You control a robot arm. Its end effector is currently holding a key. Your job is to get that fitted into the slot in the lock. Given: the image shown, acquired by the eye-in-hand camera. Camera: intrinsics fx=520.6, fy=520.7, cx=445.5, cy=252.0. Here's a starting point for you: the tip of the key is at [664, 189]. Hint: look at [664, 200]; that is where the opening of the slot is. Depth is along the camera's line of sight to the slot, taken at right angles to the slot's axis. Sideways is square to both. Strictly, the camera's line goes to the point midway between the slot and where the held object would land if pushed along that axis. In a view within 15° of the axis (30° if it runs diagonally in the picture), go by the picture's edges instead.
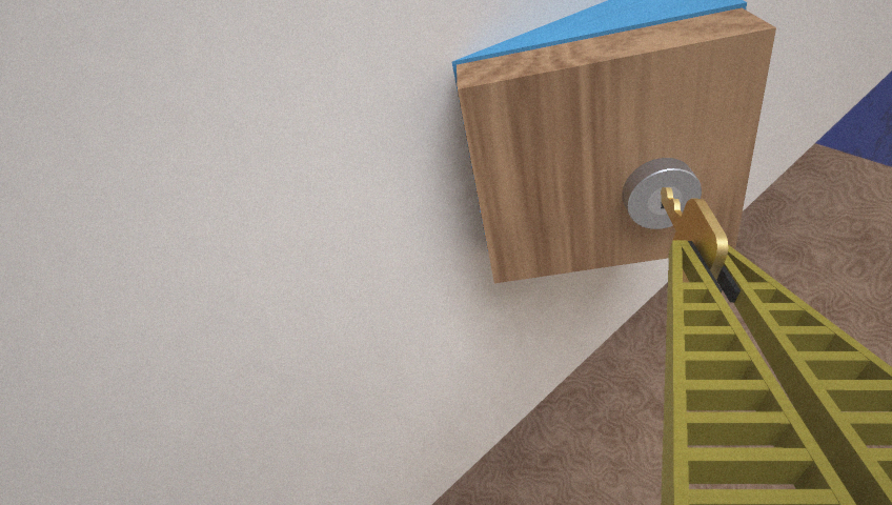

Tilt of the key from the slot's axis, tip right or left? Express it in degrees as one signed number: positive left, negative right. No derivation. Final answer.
-2
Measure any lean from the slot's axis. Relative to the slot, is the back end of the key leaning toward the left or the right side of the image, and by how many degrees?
Toward the left side, 2 degrees
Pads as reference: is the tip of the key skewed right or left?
right
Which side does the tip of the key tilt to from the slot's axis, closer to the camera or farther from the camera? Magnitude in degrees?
0°
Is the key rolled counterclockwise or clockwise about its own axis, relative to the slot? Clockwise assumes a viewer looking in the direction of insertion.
clockwise
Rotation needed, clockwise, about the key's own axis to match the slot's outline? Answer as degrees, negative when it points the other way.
-11
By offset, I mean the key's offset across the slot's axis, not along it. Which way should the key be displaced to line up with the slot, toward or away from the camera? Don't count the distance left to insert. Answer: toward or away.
away
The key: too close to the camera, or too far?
Too close
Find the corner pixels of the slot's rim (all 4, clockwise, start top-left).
[661, 193], [668, 192], [667, 208], [660, 209]
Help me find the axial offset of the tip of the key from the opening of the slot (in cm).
0.77 cm
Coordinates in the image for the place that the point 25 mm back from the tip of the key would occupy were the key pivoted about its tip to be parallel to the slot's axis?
[690, 231]
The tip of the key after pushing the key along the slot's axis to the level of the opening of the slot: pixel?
[657, 178]
